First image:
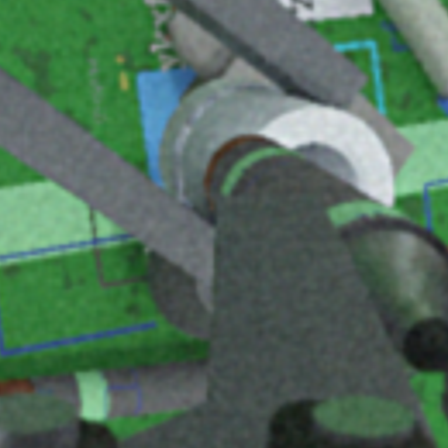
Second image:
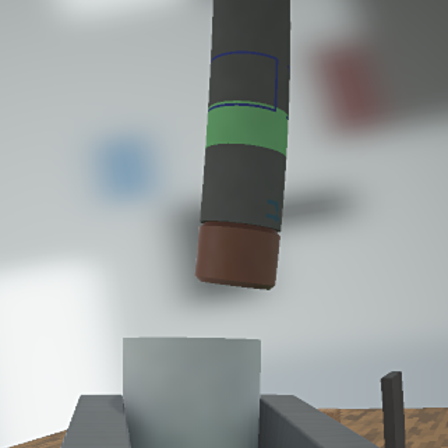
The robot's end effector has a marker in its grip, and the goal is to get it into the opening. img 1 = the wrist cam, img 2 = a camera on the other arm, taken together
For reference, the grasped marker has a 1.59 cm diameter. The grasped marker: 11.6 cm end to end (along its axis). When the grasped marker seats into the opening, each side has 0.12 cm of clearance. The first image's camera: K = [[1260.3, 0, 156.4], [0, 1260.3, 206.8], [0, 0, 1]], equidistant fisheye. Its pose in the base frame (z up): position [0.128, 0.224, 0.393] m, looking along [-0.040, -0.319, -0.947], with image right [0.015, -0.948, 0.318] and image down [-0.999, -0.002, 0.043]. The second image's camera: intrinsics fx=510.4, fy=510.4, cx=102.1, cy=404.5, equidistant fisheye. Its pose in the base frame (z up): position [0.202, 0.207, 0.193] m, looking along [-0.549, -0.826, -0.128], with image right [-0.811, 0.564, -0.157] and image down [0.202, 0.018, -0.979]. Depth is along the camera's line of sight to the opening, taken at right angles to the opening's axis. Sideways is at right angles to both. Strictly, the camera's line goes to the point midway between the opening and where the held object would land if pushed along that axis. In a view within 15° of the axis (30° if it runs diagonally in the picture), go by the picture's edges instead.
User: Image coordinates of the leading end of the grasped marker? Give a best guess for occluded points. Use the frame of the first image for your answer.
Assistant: (250, 180)
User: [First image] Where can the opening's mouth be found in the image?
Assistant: (314, 193)
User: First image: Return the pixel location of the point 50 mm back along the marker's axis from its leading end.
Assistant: (302, 227)
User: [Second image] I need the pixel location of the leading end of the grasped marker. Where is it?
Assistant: (234, 285)
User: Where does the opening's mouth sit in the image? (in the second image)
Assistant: (191, 338)
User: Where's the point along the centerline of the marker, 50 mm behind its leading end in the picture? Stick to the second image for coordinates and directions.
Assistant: (250, 46)
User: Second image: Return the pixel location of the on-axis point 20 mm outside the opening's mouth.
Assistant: (191, 249)
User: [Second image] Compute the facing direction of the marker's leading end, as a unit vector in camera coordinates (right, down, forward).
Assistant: [-0.08, 0.96, 0.28]
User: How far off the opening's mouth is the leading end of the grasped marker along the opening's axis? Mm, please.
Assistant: 10.4 mm
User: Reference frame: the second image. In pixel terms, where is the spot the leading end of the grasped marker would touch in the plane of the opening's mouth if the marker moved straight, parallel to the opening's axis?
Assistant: (234, 338)
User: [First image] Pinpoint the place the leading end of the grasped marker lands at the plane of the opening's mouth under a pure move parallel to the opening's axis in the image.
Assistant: (232, 171)
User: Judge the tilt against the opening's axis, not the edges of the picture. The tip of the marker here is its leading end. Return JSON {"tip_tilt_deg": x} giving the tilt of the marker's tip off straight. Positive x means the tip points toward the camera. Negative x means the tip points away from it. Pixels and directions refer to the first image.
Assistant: {"tip_tilt_deg": -10}
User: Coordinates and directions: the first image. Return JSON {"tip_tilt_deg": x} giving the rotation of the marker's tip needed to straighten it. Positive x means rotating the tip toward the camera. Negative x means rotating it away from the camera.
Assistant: {"tip_tilt_deg": 10}
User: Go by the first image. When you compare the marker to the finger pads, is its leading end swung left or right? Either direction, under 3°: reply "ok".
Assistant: left
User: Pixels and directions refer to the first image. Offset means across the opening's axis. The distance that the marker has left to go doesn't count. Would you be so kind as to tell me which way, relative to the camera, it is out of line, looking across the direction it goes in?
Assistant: Toward the camera
